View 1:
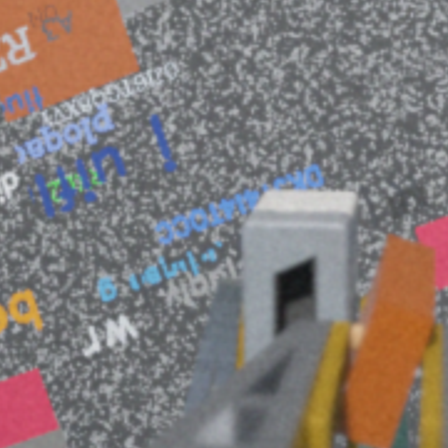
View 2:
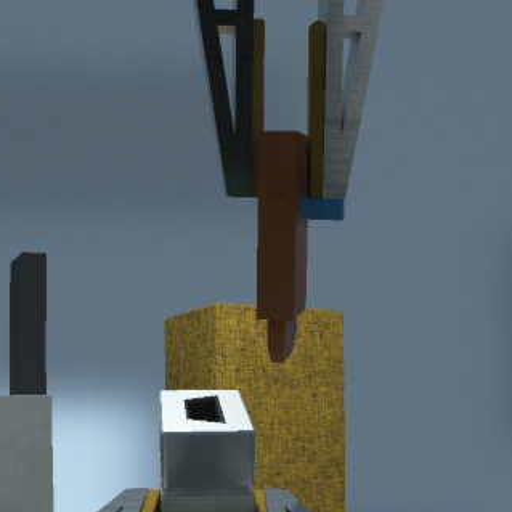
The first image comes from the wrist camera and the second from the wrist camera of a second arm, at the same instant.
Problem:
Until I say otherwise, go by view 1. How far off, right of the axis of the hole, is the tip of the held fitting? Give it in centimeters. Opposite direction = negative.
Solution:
1.13
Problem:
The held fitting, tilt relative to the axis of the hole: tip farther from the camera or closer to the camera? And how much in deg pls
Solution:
0.0°
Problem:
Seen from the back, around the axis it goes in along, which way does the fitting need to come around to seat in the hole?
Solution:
Counterclockwise
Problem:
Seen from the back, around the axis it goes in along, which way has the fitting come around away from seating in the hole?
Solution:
Clockwise
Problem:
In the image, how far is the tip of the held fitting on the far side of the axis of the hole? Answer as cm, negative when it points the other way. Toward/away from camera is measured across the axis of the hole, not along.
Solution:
-1.03
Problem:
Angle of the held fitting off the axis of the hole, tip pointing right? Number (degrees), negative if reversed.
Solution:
0.1
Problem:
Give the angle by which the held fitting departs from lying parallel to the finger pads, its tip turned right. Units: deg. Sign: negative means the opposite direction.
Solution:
0.0
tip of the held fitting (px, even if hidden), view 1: (395,281)
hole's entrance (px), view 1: (294,318)
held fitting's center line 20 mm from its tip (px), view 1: (388,327)
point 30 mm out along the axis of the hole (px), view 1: (266,394)
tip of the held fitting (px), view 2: (281,357)
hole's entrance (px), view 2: (203,408)
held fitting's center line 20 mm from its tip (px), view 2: (283,238)
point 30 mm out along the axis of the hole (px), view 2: (203,220)
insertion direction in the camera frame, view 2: [-0.01, 0.96, 0.29]
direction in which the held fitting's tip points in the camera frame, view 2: [-0.01, 0.96, 0.29]
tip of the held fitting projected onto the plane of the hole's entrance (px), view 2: (280,396)
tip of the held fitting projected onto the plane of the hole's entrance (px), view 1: (396,268)
